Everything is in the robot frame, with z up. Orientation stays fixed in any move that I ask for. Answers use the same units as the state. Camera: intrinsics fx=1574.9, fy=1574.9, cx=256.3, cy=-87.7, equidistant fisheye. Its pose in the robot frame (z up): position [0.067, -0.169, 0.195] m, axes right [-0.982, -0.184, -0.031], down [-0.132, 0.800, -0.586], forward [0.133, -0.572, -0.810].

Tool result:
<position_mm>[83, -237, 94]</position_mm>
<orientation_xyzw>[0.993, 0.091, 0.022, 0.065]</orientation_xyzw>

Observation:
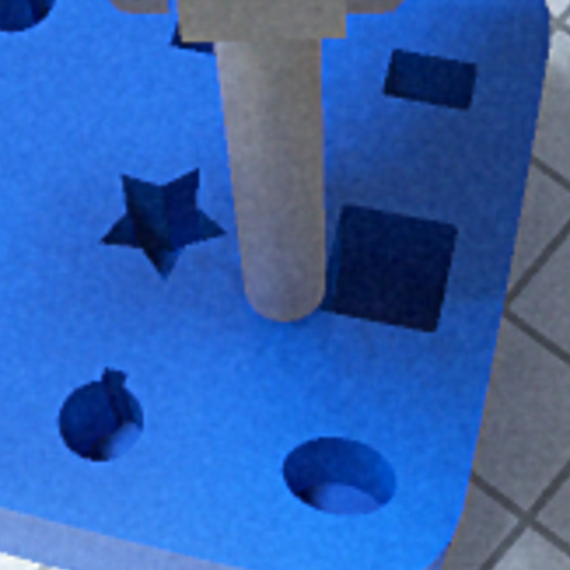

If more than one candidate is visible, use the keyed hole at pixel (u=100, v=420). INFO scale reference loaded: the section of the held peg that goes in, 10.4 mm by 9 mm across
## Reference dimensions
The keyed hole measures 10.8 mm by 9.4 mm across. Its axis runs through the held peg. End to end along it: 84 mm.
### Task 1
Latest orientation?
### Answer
[0.993, 0.091, 0.022, 0.065]
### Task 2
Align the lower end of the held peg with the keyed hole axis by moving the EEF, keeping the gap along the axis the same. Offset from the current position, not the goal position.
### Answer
[17, 19, 0]
